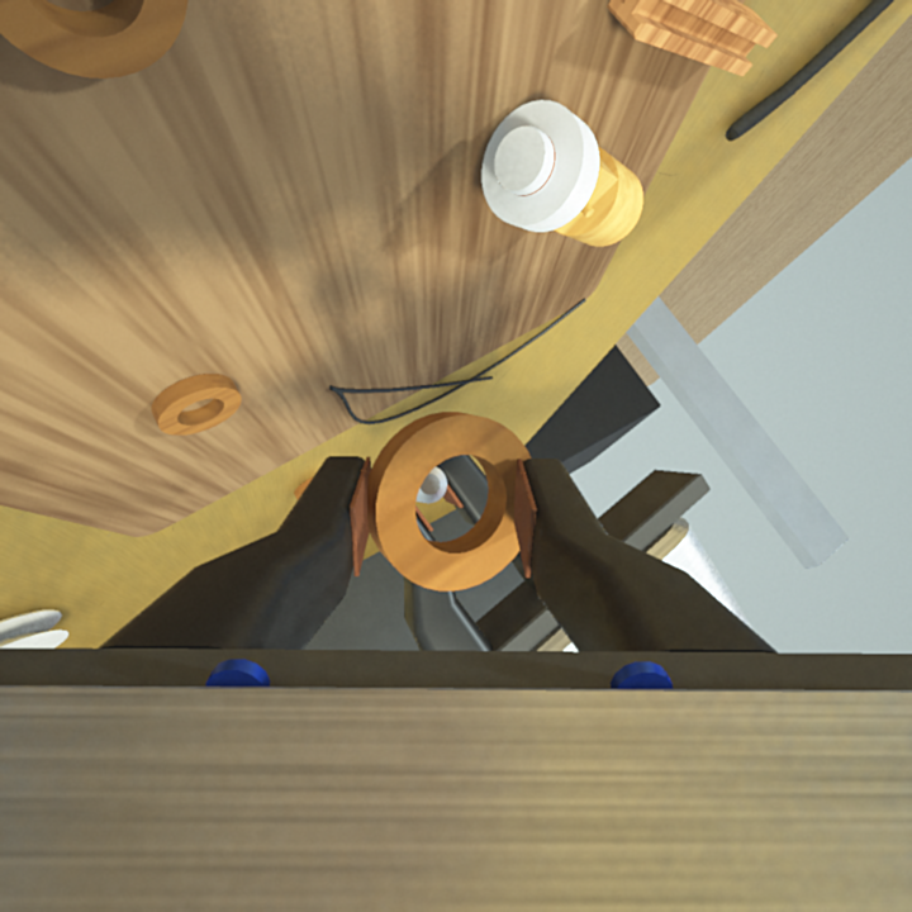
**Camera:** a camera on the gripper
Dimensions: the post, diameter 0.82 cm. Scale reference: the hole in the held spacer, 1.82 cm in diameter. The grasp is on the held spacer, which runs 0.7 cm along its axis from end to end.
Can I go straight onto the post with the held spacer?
Not yet. Swing the held spacer's back end 13 degrees left and 12 degrees up in the image, pivoting on its leading end. Then slide it straight on.

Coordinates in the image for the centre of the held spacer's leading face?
(446, 495)

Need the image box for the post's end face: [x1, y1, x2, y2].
[419, 473, 440, 494]

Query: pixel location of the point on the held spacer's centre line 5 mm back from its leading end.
(457, 501)

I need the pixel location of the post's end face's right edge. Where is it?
(440, 484)

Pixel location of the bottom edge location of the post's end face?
(429, 494)

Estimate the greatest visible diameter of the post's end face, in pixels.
21 px

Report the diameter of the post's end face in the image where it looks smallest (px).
21 px

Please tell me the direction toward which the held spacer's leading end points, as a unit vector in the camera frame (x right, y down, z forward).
[-0.43, -0.15, 0.89]

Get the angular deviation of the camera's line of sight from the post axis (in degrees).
10 degrees

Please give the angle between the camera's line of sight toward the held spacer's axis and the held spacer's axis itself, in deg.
28 degrees

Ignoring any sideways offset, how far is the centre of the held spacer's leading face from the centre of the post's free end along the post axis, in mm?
Unclear from nearly end-on: roughly 4 to 17 mm. A side view would settle it.

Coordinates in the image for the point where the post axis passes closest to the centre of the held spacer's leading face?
(441, 484)

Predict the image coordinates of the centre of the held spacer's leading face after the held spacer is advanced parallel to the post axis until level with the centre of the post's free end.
(433, 494)
